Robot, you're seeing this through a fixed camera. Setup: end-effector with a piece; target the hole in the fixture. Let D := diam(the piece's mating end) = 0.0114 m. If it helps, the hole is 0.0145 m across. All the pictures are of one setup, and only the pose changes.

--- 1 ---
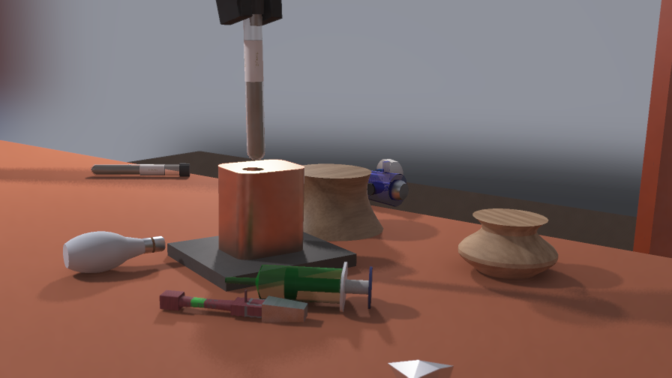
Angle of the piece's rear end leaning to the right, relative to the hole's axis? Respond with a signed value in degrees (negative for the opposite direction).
-2
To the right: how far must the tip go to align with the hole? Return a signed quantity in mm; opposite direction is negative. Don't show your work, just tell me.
-2.0
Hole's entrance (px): (253, 169)
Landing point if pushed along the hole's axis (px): (256, 170)

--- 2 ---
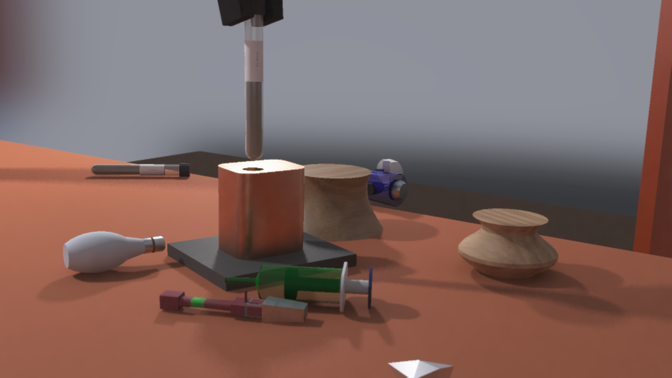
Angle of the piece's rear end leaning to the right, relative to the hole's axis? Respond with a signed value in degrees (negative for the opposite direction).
-1
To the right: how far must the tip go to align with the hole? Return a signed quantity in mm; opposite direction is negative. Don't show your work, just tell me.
-0.8
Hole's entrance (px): (253, 169)
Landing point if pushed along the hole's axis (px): (254, 169)

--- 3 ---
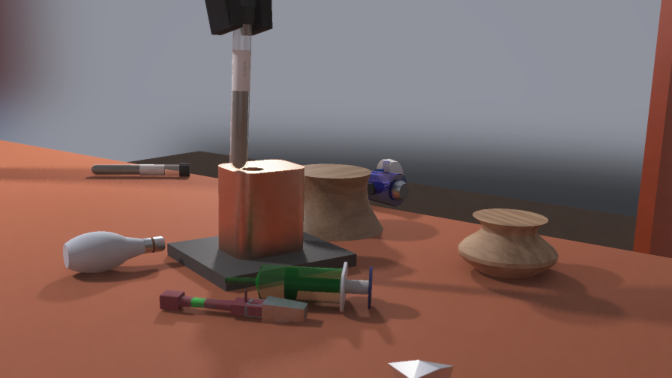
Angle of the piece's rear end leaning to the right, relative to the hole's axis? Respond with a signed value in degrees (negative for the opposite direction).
1
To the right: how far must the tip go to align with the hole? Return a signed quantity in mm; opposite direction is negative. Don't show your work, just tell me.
9.3
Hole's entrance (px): (253, 169)
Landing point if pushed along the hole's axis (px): (238, 170)

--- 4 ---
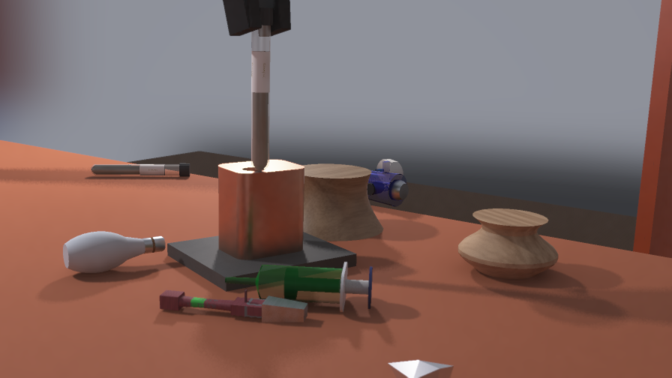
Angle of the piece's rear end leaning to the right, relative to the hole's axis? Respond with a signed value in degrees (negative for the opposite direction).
0
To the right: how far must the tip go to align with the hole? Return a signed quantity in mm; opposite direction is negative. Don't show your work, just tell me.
-4.4
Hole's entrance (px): (253, 169)
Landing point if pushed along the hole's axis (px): (260, 171)

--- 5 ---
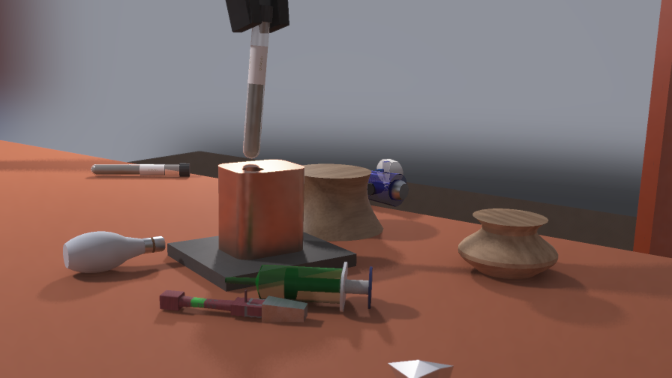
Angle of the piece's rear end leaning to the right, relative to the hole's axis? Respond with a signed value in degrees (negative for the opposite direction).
4
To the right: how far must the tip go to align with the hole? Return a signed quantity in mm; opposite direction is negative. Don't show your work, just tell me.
1.6
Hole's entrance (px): (253, 169)
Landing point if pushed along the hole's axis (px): (250, 162)
